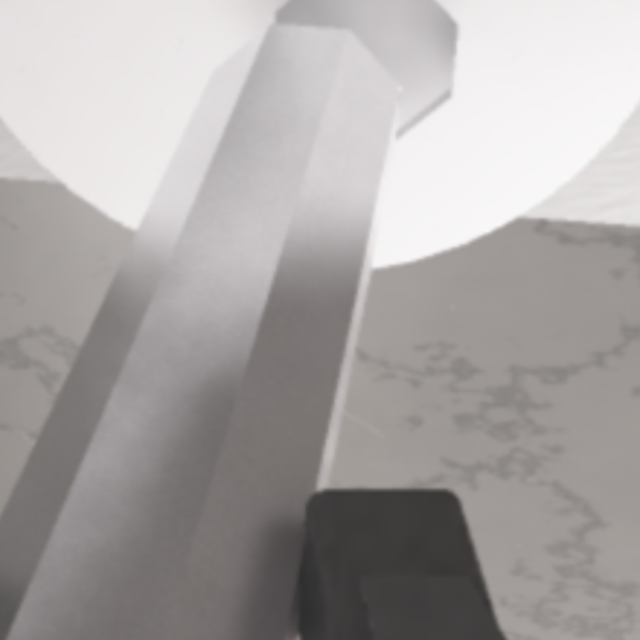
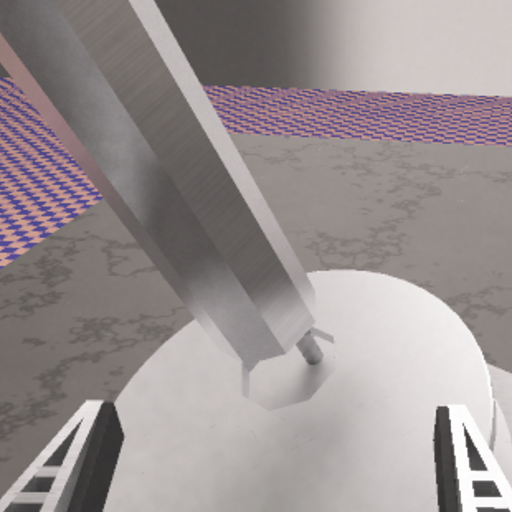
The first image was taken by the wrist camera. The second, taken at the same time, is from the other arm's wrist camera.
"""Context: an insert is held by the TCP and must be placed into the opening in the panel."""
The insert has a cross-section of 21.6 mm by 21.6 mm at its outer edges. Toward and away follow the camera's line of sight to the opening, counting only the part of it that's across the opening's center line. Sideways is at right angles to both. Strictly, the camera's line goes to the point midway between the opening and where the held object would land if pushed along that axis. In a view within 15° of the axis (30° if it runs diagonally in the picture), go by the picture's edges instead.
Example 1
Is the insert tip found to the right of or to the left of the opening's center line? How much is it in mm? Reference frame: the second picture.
1.7 mm right
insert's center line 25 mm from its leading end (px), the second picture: (212, 237)
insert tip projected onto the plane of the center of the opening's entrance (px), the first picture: (323, 54)
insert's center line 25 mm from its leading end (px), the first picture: (272, 208)
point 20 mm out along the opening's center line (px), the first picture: (343, 121)
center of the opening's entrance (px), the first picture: (361, 56)
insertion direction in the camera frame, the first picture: [0.25, -0.53, 0.81]
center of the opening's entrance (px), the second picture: (287, 365)
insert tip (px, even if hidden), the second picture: (269, 323)
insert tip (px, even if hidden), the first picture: (304, 110)
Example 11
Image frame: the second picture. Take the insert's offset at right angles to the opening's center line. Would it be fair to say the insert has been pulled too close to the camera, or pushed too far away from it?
pulled
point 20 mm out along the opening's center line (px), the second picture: (249, 309)
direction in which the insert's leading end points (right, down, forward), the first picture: [0.25, -0.53, 0.81]
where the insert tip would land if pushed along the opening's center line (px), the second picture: (302, 373)
